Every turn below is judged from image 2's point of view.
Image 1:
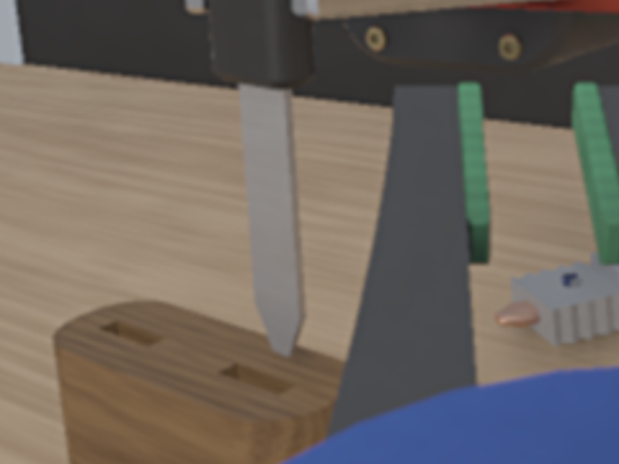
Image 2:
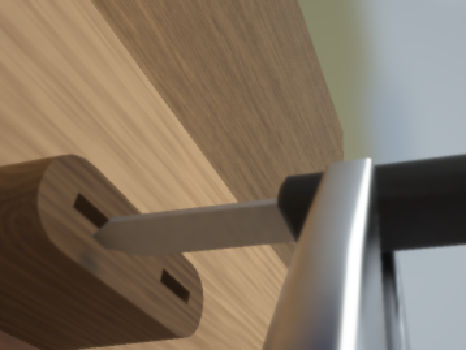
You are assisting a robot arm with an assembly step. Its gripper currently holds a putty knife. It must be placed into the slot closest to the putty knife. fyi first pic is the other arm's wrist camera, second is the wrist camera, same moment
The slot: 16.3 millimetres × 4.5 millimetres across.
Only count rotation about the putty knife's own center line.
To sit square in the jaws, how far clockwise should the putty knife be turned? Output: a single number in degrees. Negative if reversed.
-10

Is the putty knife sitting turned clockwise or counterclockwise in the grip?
Clockwise
